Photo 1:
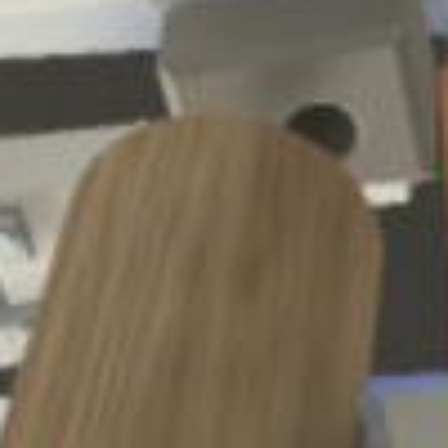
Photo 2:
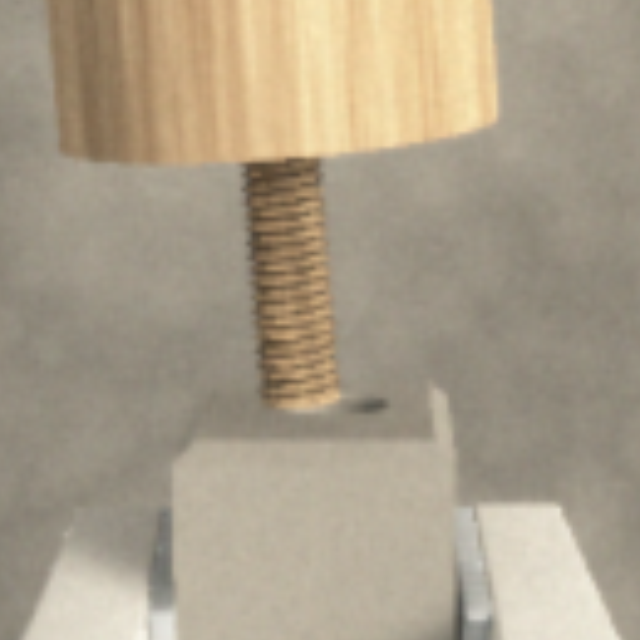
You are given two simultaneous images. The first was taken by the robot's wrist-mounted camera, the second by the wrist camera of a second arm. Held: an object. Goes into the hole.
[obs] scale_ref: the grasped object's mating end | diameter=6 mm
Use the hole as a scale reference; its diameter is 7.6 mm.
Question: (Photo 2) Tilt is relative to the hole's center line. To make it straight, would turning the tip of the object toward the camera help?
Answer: Yes
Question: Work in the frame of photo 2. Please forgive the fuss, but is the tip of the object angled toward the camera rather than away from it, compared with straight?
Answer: No
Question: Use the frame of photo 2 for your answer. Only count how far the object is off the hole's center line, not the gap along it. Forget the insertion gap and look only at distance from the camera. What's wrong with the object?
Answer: Too close to the camera.
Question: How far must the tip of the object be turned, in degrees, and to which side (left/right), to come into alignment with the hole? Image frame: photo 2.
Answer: 4 degrees, left
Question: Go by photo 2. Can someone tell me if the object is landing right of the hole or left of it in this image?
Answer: It's landing left of it.
